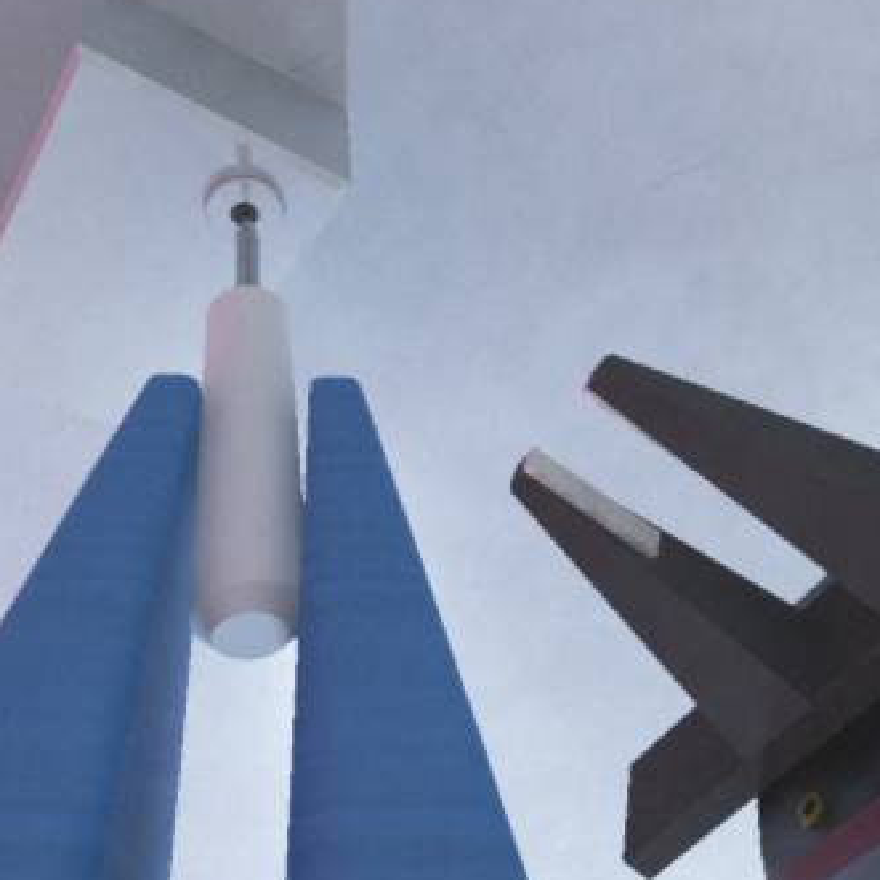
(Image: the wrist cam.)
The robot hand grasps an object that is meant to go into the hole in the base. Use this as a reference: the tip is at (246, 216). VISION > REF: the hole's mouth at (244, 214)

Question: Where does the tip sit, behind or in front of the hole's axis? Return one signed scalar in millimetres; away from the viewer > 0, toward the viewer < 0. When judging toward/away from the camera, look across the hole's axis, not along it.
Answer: -0.3
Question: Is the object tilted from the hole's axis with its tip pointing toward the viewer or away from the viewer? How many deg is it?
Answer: 1 degree toward
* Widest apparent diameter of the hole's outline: 30 px
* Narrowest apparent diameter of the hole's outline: 25 px
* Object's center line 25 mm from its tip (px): (247, 312)
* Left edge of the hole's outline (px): (229, 212)
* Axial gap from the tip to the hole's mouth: 1.0 mm
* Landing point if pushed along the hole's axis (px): (247, 213)
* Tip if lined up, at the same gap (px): (244, 218)
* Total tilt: 4 degrees
